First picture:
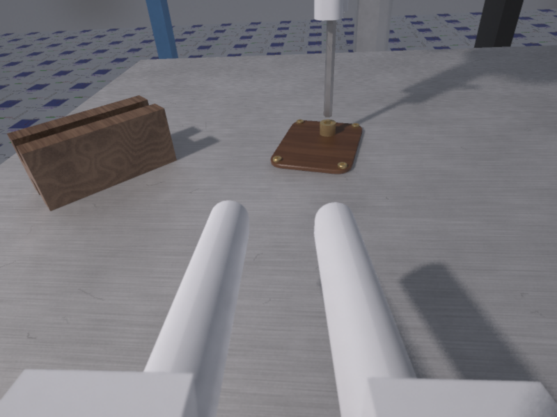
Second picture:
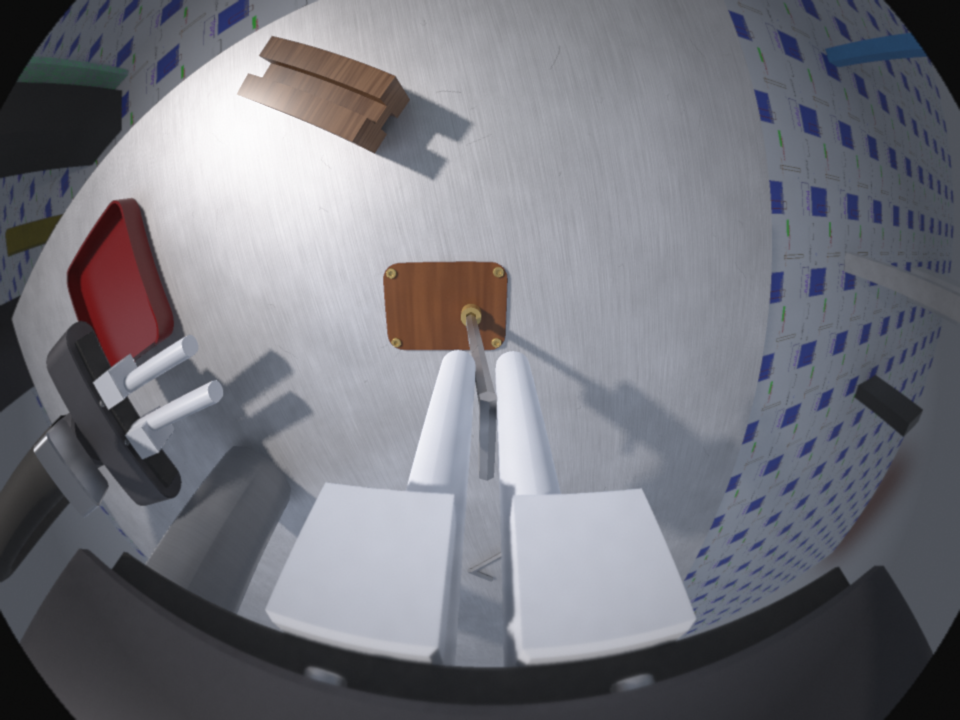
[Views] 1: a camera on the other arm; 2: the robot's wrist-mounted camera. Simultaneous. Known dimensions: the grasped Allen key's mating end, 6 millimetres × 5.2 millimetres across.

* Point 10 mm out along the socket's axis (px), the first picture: (328, 108)
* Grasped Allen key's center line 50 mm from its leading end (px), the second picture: (478, 358)
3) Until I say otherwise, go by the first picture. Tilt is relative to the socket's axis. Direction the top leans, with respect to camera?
Away from the camera.
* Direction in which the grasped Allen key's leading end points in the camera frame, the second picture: [-0.09, -0.42, 0.91]
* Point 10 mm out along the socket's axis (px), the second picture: (470, 323)
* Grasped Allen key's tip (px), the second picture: (470, 319)
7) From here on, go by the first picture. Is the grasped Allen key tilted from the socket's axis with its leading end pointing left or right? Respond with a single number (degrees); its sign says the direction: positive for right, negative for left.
-1
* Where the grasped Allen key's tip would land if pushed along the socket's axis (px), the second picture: (470, 317)
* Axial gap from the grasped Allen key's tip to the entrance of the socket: 4.6 mm
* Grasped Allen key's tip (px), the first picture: (327, 116)
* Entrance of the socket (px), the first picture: (327, 122)
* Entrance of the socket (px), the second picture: (471, 317)
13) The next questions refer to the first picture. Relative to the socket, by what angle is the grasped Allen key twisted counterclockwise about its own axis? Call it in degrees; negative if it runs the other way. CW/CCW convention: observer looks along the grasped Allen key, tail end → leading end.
0
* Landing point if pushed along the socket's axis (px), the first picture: (327, 122)
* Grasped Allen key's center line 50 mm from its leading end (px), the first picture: (330, 37)
